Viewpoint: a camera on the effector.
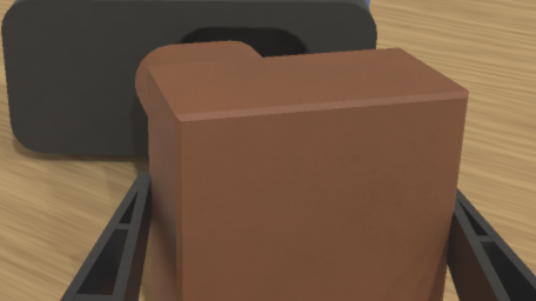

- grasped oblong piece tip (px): (200, 78)
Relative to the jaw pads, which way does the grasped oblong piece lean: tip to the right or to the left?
left
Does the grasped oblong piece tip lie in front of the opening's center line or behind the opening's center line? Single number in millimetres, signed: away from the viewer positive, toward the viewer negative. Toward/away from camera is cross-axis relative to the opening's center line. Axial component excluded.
-0.3
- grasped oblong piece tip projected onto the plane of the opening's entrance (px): (201, 65)
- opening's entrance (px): (240, 68)
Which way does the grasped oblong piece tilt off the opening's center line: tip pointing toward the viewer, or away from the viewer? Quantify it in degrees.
away, 4°
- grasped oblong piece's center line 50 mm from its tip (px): (244, 138)
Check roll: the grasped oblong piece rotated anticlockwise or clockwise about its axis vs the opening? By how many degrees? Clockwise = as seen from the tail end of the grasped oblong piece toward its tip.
0°
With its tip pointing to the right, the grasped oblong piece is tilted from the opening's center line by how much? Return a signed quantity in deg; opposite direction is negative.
-15
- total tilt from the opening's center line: 16°
